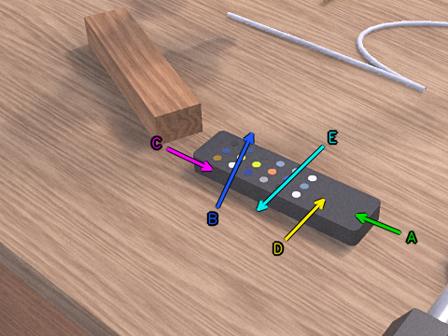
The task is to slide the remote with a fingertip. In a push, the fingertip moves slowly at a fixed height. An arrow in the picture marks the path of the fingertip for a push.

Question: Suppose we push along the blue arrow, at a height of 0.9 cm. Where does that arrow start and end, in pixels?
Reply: From (217, 206) to (251, 134)

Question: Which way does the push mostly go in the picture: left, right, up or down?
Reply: up

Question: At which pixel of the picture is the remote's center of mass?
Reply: (284, 185)

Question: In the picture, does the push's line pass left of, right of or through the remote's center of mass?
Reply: Left of it

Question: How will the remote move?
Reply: It slides, and turns clockwise by about 40° (seen from above).
